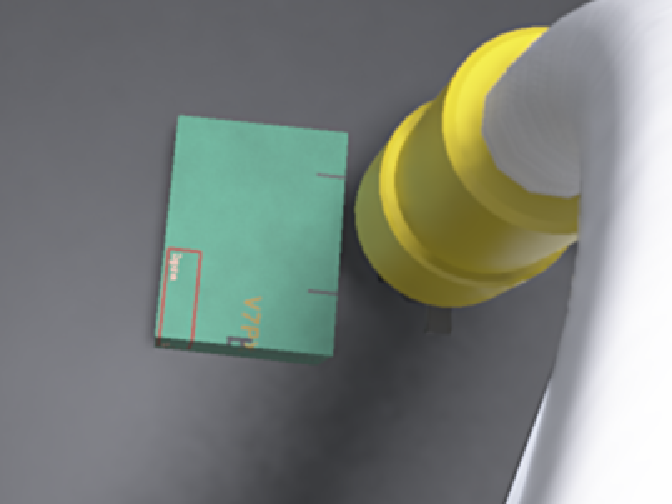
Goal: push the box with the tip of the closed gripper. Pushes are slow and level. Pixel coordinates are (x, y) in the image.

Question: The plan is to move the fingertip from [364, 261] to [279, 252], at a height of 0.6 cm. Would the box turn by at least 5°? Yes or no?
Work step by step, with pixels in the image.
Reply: In the image, it goes mostly left.
The center of mass is at [248, 242]. Projected to the push's height, it's at [245, 249].
The push's line passes through the center of mass.
Pushing left, through the center of mass, slides it with almost no turn.
Answer: No
